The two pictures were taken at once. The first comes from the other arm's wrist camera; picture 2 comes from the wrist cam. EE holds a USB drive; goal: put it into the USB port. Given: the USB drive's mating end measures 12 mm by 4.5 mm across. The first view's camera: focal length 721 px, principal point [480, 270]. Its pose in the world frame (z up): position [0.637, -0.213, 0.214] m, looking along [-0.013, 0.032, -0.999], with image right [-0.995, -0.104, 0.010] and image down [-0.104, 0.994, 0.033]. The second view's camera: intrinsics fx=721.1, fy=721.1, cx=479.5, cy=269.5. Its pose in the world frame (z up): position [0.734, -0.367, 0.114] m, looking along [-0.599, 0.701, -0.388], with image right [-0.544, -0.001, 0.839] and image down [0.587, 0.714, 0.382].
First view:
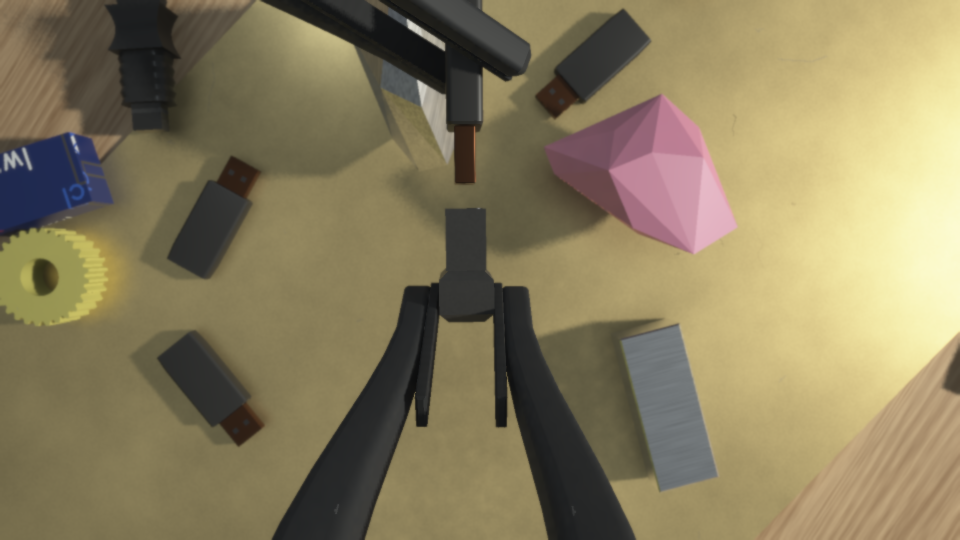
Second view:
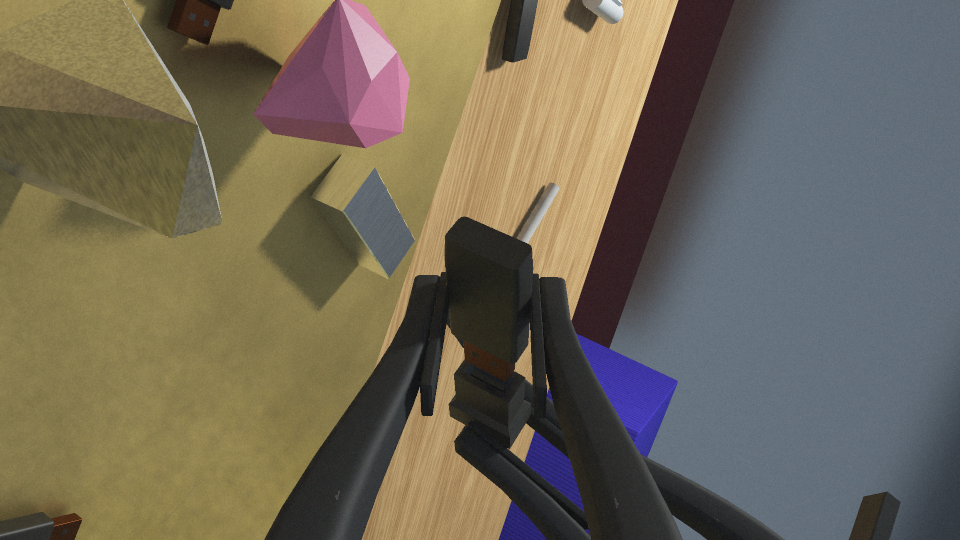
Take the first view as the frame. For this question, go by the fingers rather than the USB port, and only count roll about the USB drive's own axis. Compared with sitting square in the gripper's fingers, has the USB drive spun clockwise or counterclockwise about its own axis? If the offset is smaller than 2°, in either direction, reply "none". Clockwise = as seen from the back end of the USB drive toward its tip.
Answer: Clockwise
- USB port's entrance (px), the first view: [465, 208]
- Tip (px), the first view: [464, 184]
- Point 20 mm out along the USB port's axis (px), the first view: [463, 115]
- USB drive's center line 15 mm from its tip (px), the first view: [464, 114]
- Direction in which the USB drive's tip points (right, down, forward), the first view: [0.01, 1.00, 0.09]
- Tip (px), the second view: [489, 364]
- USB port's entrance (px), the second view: [489, 375]
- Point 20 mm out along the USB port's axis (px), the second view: [488, 331]
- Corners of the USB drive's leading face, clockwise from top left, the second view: [473, 347], [515, 368], [506, 382], [464, 360]
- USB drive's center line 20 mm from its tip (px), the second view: [489, 318]
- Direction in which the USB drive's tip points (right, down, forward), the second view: [0.02, 0.62, 0.78]
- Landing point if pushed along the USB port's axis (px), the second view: [489, 375]
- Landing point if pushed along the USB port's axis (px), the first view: [465, 208]
